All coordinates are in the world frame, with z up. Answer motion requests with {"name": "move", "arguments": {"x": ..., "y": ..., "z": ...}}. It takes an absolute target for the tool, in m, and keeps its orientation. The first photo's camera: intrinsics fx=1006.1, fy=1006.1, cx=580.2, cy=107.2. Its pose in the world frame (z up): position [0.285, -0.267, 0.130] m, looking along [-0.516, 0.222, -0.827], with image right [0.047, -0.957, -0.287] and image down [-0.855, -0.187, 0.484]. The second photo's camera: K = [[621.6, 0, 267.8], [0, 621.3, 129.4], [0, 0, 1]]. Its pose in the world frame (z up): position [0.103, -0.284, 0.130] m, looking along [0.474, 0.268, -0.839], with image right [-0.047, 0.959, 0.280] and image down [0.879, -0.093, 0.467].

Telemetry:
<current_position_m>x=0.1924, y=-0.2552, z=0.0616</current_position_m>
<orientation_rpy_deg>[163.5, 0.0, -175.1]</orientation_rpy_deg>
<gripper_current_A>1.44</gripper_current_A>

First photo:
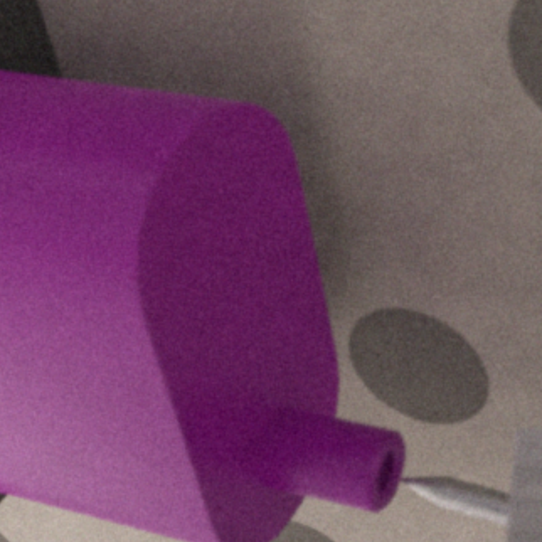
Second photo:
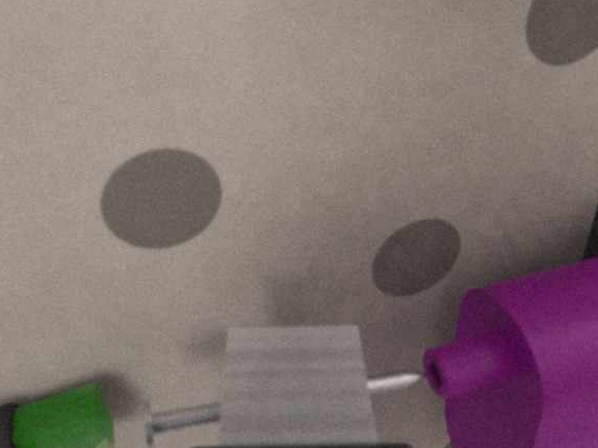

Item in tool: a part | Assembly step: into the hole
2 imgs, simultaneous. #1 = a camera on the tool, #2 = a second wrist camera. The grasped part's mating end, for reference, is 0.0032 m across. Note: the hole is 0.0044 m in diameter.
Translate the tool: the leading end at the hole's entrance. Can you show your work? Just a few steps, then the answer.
Now at x=0.1924, y=-0.2552, z=0.0616
Move by x=0.0004, y=0.0016, z=-0.0001
x: 0.1924 + 0.0004 = 0.1928
y: -0.2552 + 0.0016 = -0.2536
z: 0.0616 - 0.0001 = 0.0615
Answer: {"name": "move", "arguments": {"x": 0.1928, "y": -0.2536, "z": 0.0615}}
